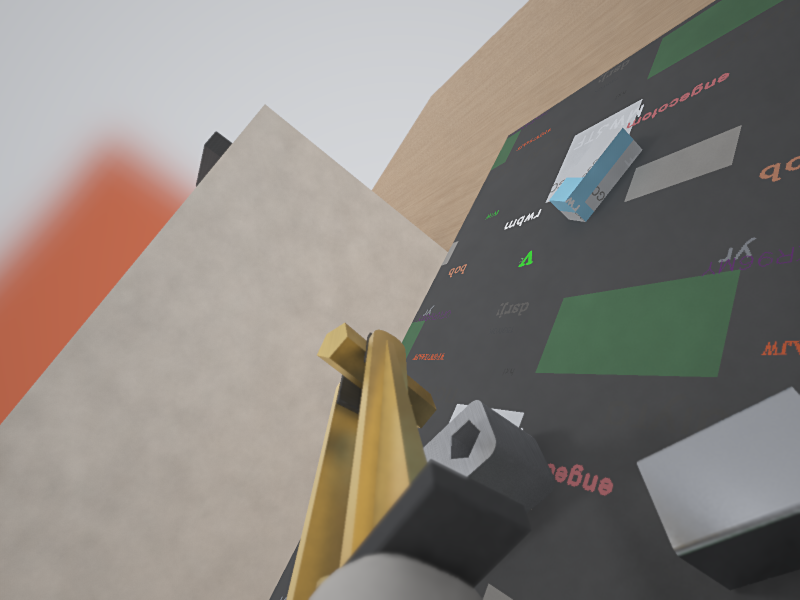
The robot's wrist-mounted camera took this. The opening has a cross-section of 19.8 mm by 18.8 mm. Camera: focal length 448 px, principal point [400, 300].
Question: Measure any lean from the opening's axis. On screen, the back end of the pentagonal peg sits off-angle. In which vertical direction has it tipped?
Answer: Up
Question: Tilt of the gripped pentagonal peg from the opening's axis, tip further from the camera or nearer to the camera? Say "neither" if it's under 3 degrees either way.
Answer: further
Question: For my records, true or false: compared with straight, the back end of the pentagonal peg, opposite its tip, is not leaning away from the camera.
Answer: True
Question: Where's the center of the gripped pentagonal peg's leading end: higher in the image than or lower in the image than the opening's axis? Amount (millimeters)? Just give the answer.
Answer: 0.9 mm higher
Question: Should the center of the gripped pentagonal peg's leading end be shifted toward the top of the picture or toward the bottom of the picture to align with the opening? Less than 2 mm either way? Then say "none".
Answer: none
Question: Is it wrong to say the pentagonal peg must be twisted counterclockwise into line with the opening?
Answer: No
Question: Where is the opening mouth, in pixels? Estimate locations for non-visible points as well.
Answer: [463, 440]
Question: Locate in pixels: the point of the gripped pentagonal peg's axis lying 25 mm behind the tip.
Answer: [384, 382]
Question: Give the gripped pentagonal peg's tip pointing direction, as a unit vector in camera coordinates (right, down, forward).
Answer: [0.64, 0.61, 0.47]
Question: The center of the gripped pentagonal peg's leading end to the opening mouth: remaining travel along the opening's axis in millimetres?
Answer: 25.3 mm
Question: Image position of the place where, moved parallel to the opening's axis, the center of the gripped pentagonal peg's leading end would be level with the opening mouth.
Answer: [462, 437]
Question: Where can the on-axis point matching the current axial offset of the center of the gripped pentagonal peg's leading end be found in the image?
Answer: [422, 414]
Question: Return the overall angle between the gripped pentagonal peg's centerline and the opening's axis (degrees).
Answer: 11
